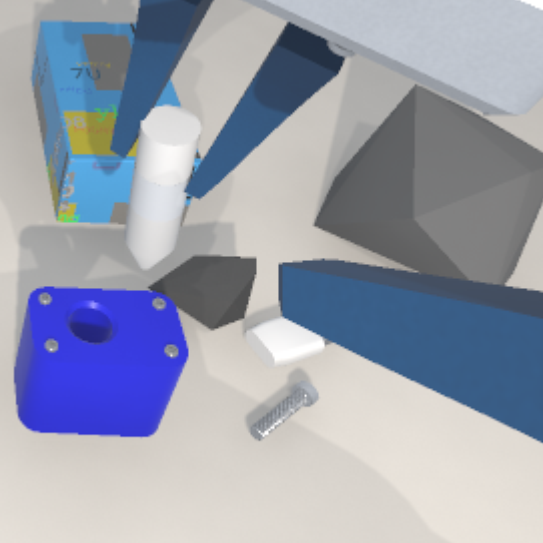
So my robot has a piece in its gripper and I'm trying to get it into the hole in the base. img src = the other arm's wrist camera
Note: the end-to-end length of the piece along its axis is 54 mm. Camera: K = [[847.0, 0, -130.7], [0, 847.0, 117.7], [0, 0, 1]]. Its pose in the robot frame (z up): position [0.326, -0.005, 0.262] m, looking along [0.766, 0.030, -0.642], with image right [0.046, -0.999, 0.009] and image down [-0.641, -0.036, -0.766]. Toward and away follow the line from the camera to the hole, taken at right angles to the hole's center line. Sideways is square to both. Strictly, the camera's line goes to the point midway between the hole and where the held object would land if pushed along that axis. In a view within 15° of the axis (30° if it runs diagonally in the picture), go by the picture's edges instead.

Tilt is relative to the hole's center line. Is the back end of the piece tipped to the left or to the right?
left

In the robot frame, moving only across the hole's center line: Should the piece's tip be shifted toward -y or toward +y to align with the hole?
+y

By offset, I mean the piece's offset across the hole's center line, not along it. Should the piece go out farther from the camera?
Yes

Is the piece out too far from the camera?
No

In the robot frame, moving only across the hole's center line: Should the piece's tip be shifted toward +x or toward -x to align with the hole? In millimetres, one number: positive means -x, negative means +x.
-11.8

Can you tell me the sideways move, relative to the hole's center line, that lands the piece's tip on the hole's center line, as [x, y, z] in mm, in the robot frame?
[11.8, 5.4, 0.0]

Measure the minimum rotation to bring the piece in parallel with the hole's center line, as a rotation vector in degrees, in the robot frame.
[7, 4, 0]

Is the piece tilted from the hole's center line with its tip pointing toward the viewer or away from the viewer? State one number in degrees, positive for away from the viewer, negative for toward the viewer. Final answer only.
6.5
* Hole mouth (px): (91, 322)
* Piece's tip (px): (144, 264)
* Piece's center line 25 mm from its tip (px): (155, 205)
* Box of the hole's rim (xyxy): [69, 304, 113, 340]
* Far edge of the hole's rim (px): (96, 306)
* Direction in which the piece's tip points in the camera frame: [0.11, 0.72, 0.69]
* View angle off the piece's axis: 37.1°
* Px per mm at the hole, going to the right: 3.3
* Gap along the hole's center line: 42.0 mm
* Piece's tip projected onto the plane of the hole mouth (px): (115, 354)
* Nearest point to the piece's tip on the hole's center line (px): (117, 231)
